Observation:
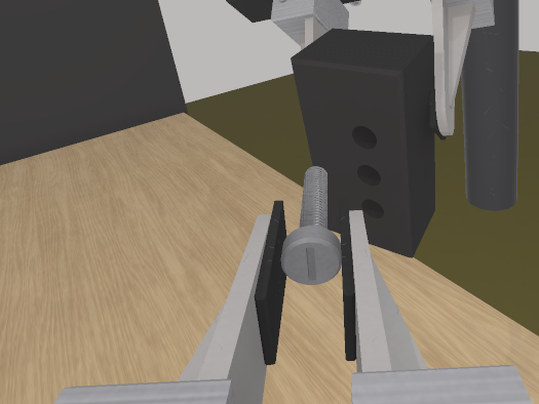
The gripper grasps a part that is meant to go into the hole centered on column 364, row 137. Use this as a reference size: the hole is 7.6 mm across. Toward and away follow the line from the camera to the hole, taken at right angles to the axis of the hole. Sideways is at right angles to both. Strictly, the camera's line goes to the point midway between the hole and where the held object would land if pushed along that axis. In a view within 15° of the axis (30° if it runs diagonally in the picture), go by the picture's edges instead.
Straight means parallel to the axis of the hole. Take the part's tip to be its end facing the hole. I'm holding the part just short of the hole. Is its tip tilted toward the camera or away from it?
Away from the camera.

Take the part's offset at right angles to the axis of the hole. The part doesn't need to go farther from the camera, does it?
No, it doesn't.

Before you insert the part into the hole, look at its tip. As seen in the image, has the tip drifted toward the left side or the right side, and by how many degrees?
The left side, 19 degrees

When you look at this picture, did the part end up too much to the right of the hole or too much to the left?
left
